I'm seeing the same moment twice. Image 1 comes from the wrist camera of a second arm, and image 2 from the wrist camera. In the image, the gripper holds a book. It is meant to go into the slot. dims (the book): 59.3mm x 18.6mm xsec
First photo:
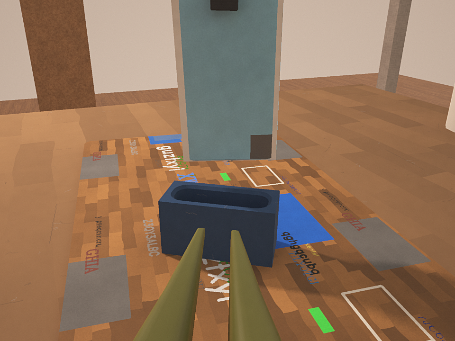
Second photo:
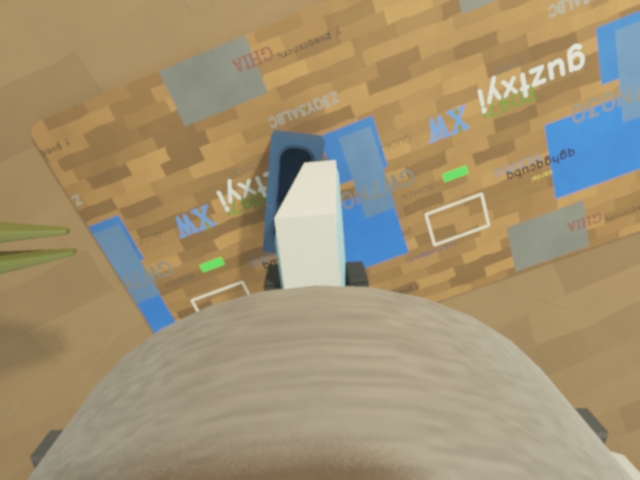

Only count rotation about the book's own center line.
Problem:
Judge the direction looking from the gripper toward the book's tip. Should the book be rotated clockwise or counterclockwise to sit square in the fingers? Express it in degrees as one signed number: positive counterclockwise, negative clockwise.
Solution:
-4
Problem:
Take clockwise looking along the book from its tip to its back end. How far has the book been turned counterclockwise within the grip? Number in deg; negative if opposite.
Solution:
-4
